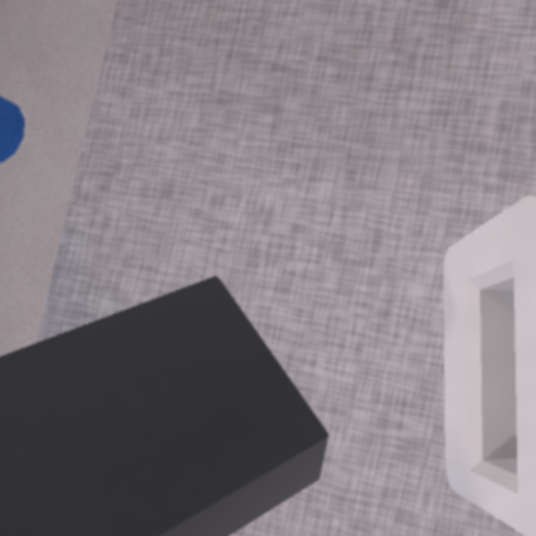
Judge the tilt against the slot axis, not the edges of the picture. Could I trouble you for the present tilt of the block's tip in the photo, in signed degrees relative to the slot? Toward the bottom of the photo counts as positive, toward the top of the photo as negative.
-26°
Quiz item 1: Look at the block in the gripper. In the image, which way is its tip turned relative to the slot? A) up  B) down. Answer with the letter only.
A
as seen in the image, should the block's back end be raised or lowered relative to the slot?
it should be raised.
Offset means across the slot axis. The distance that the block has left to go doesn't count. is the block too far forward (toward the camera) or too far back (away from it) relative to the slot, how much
too far back, 2.6 mm
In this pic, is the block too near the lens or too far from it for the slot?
Too far
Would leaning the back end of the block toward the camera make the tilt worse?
Yes
